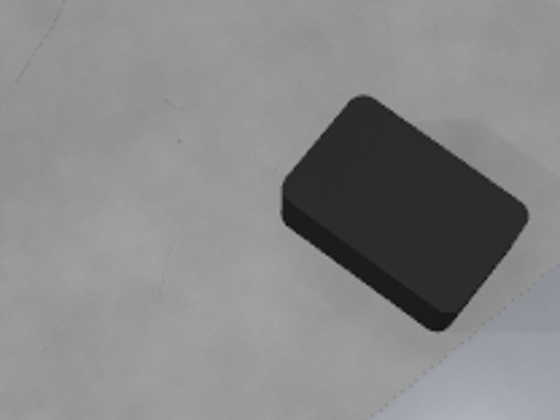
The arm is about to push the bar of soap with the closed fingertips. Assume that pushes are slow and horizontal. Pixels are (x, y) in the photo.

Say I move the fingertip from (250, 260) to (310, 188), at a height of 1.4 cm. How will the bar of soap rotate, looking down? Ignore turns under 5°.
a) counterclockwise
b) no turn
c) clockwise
c
